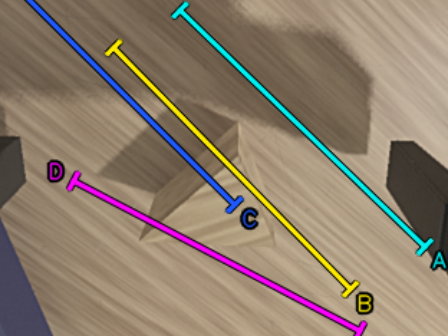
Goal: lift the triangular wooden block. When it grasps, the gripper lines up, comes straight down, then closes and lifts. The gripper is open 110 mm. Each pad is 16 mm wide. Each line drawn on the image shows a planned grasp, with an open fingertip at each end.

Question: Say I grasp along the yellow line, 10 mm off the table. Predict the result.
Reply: It's held firmly, and lifts cleanly.
